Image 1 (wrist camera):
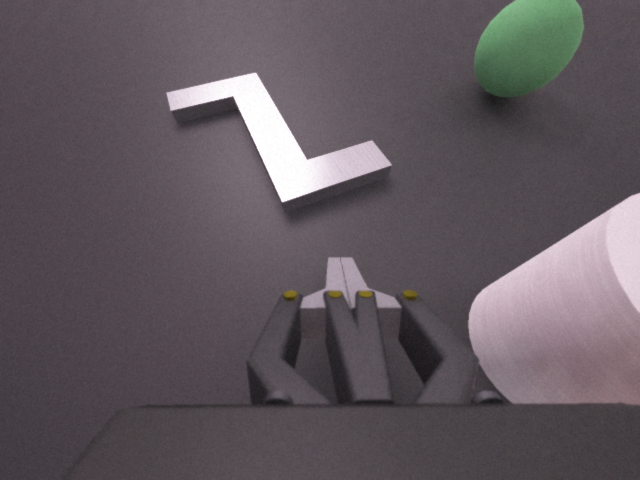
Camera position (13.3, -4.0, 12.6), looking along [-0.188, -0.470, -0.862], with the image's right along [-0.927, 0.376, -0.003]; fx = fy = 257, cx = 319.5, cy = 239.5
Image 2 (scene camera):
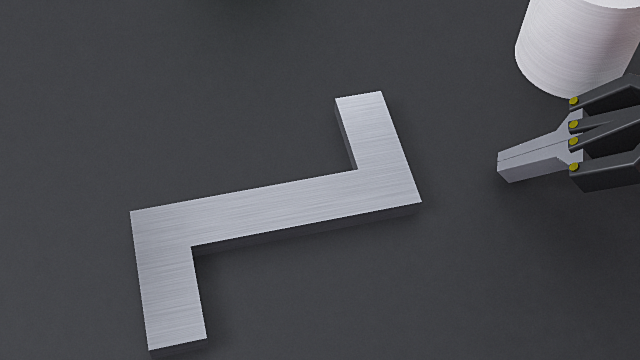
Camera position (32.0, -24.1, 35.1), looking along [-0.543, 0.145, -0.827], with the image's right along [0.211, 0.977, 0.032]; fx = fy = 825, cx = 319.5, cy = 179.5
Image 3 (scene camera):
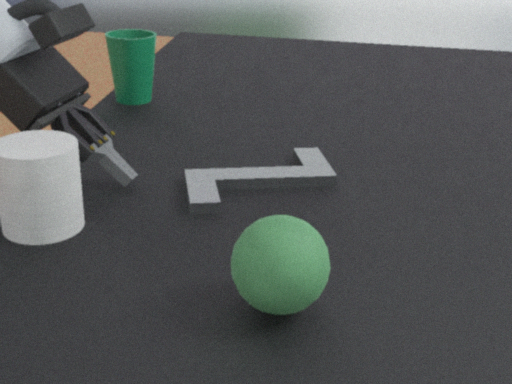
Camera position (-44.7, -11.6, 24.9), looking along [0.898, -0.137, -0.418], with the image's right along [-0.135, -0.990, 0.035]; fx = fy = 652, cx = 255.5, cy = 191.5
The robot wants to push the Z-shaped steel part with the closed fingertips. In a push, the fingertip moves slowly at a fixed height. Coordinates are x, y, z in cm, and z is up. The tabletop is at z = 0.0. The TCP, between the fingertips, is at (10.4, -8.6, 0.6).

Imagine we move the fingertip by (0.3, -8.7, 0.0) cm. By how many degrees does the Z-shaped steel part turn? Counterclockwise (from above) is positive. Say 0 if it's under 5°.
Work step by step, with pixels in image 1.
The push goes from (340, 268) to (282, 158).
In image 1, it goes mostly up.
The center of mass is at (267, 131).
The push's line passes through the center of mass.
Pushing up, through the center of mass, slides it with almost no turn.
Answer: 0
